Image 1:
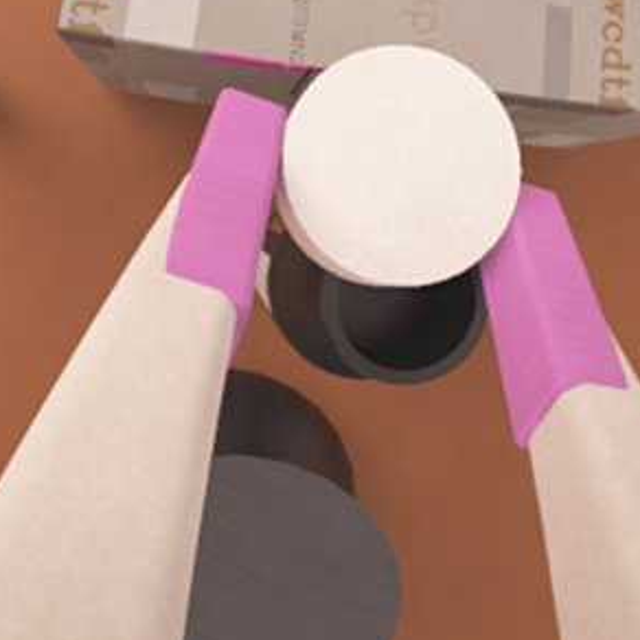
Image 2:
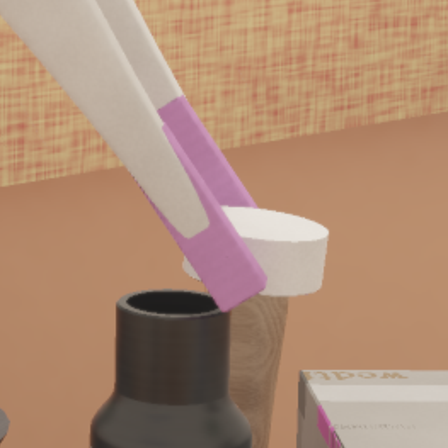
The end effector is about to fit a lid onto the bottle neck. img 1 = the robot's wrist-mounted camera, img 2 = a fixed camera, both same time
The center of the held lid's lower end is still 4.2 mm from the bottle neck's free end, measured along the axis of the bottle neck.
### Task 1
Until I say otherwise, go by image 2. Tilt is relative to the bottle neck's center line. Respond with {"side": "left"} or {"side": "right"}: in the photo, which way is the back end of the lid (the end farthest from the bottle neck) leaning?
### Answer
{"side": "right"}
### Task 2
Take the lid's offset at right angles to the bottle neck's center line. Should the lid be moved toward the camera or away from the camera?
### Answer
toward the camera
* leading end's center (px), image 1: (383, 175)
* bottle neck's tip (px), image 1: (408, 302)
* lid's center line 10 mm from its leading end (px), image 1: (401, 165)
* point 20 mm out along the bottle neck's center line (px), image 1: (449, 320)
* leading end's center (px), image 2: (251, 276)
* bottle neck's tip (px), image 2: (173, 302)
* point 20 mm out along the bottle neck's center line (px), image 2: (175, 211)
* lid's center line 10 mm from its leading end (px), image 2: (257, 232)
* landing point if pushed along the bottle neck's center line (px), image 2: (251, 295)
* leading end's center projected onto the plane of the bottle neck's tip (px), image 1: (376, 176)
